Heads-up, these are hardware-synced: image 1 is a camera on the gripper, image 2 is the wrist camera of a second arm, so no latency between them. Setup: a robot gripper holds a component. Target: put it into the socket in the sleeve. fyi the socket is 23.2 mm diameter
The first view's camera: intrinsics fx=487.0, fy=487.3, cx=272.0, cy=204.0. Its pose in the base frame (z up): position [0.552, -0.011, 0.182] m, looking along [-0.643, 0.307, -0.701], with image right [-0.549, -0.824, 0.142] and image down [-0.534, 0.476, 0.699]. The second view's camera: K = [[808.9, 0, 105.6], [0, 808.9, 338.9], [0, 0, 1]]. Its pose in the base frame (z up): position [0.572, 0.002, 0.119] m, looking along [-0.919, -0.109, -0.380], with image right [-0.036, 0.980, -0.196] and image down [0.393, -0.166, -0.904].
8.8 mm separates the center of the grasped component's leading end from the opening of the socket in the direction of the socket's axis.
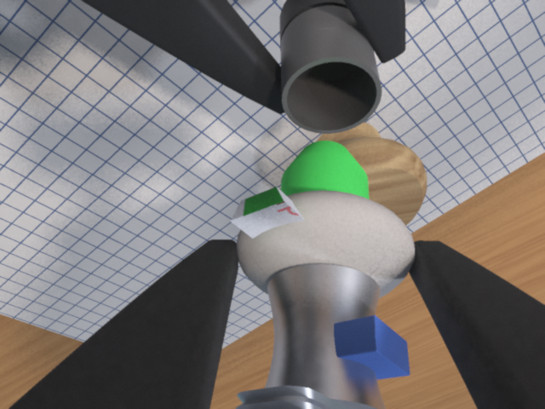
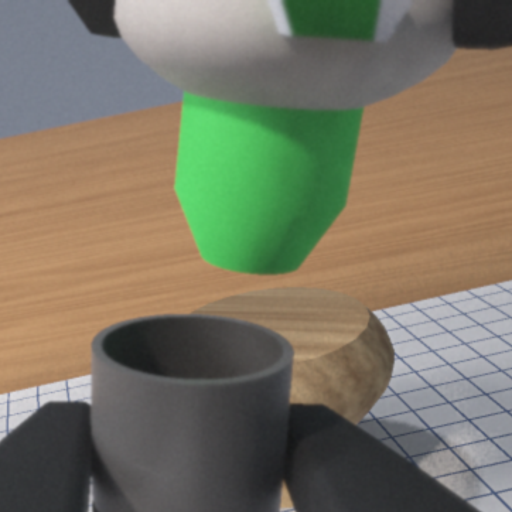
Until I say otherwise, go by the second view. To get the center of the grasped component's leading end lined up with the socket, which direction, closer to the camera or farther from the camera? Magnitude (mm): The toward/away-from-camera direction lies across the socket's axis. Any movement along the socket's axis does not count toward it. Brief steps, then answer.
The second view: tip at [250, 259], socket at [191, 344]
The first view: tip at [324, 157], socket at [331, 98]
Let g be the gap along the axis, d the offset away from the second view's camera, and s the offset to the right in the second view
s ≈ 7.1 mm
In the second view it looks 12.0 mm out along the axis: 0.94 g + 0.35 d - 0.01 s = 12.0
In the first view it looks 15.3 mm out along the axis: 0.67 g + 0.71 d + 0.21 s = 15.3
Solving: g = 8.6 mm, d = 11.3 mm
=> closer, 11.3 mm
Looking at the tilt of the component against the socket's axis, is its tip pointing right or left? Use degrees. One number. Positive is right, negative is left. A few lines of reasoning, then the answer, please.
Tip at [250, 259]
30 mm back along its center line: [283, 23]
If it were straight, that would be at [265, 23]
The difference has a component of 17.5 px right
At about 8.28 px/mm, that's 17.5 / 8.28 = 2.1 mm
Its tail end leans asin(2.1 / 30) = 4° that way, so its tip points left
=> -4
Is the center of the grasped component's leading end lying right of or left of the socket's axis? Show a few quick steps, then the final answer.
Tip at [250, 259], socket at [191, 344]
Gap along the axis ≈ 8.8 mm
Pushed straight in, it lands at [246, 320]
Its miss has a component of 53.5 px right
Scale that way ≈ 7.52 px/mm
Offset = 53.5 / 7.52 = 7.1 mm
=> right
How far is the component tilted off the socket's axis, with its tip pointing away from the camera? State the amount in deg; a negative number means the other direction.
2
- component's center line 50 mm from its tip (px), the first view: [322, 335]
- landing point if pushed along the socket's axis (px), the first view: [322, 134]
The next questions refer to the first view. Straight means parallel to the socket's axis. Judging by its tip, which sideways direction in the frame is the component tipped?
Right
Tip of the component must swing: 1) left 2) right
1
